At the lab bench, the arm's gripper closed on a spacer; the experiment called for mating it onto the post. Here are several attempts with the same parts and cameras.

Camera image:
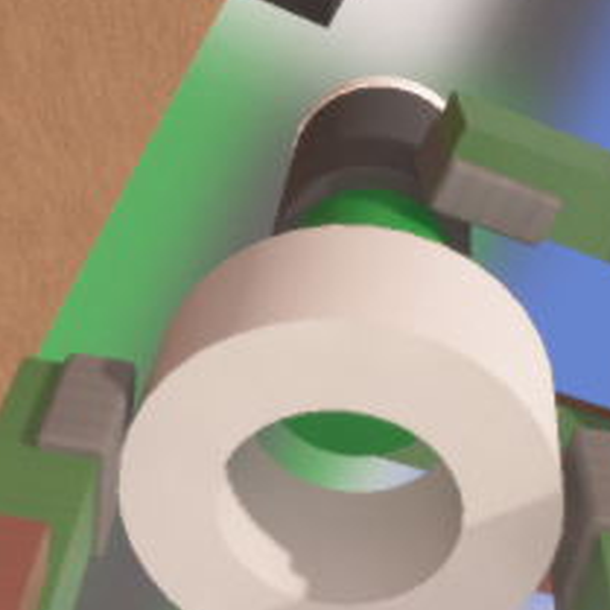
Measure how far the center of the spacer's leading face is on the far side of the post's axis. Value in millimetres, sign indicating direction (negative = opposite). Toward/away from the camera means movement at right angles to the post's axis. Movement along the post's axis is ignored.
1.4
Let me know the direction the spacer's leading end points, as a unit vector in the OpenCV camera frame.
[0.12, -0.47, 0.87]
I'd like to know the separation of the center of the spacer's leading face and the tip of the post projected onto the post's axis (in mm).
2.5 mm

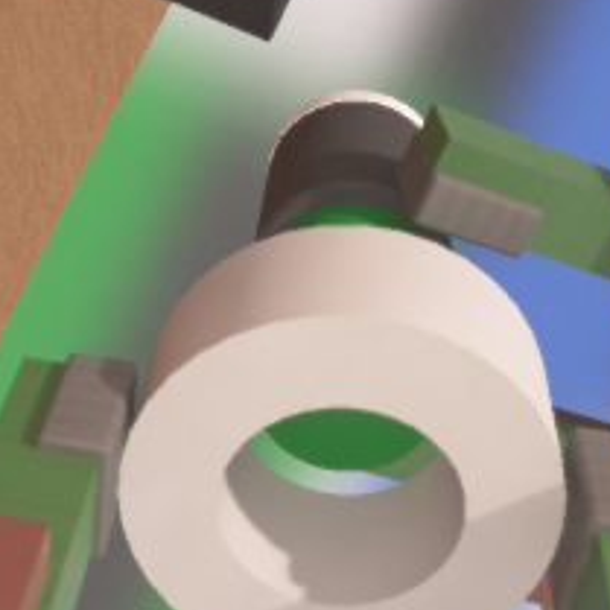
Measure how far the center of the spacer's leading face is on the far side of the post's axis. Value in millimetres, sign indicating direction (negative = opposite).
0.1
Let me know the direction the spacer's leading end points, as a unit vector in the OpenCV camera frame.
[0.07, -0.46, 0.89]
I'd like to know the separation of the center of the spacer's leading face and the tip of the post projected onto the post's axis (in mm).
1.7 mm

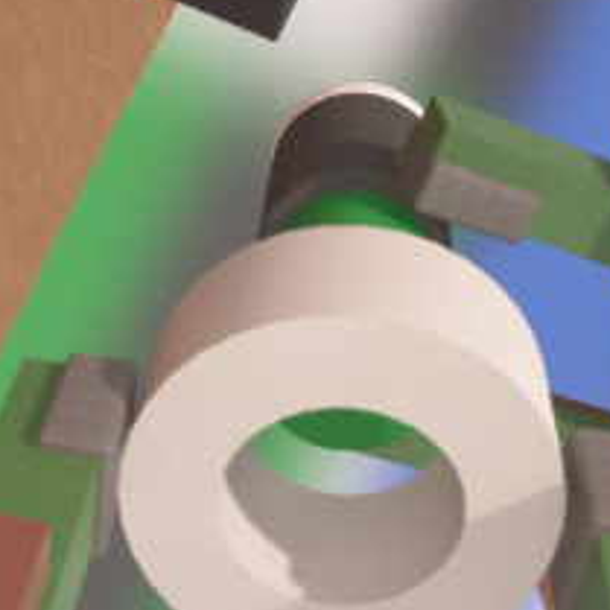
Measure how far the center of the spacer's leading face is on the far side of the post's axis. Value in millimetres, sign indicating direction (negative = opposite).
0.0
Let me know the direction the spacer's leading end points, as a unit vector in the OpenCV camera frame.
[0.07, -0.46, 0.89]
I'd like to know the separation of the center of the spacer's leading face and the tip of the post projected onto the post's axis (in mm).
5.9 mm

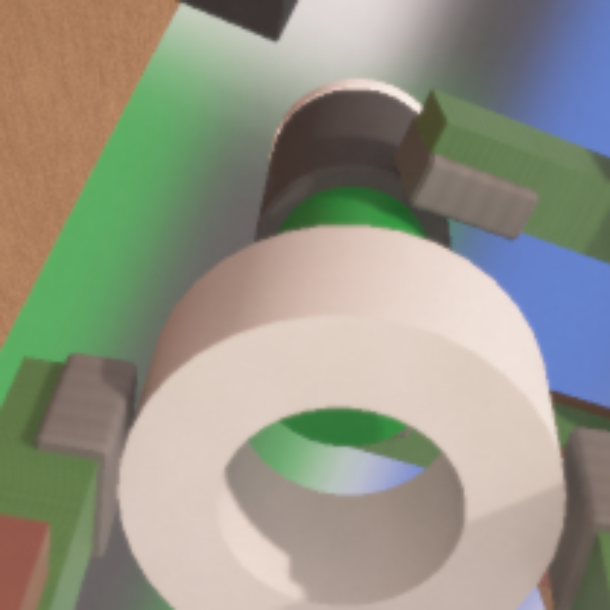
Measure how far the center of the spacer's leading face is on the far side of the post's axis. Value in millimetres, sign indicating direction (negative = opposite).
0.5
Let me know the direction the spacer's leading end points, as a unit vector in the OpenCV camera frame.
[0.08, -0.46, 0.89]
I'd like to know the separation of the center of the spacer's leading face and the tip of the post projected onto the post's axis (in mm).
6.1 mm

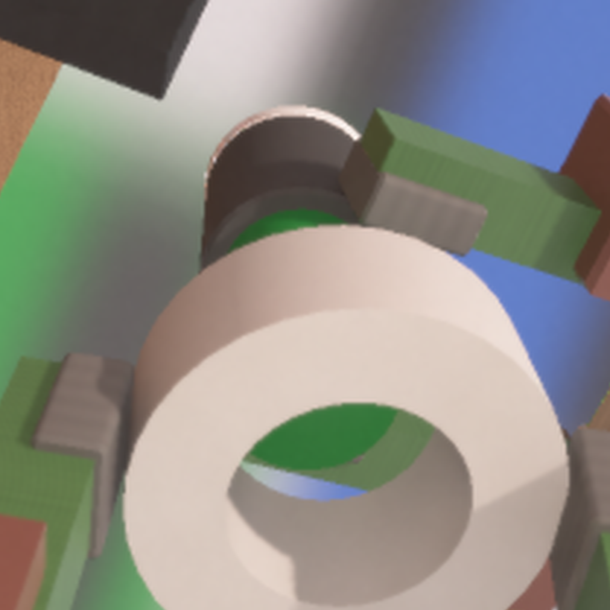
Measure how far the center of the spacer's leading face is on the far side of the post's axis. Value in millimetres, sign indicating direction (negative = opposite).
0.5
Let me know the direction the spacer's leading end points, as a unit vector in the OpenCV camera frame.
[-0.06, -0.42, 0.90]
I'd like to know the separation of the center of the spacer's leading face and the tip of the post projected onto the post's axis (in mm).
3.0 mm

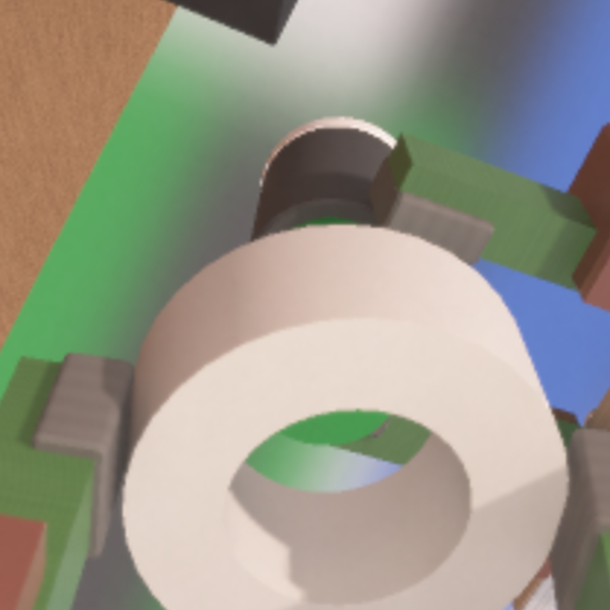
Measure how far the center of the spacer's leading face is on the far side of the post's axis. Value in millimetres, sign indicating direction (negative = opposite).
-13.1
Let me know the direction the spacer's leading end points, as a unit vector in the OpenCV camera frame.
[-0.05, -0.47, 0.88]
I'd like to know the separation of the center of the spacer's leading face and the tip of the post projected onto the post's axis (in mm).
25.6 mm

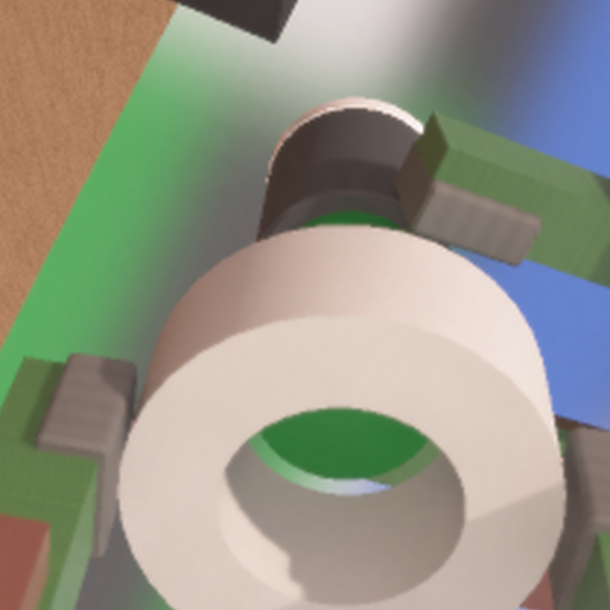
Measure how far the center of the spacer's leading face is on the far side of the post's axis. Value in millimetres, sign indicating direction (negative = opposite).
-0.8
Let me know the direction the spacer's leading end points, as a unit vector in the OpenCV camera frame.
[0.07, -0.46, 0.89]
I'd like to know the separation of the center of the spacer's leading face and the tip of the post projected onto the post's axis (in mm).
1.5 mm

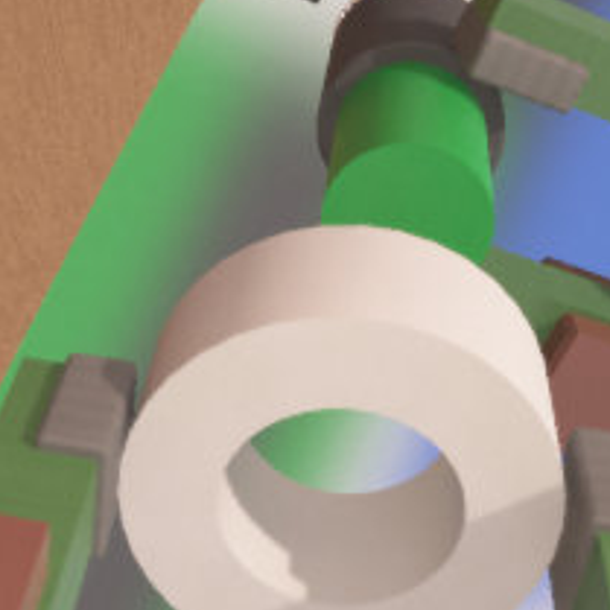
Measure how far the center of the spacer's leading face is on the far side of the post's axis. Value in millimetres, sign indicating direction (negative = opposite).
11.2
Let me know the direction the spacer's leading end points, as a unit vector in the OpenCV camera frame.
[0.08, -0.46, 0.88]
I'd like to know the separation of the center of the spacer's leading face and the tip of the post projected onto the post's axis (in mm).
21.0 mm
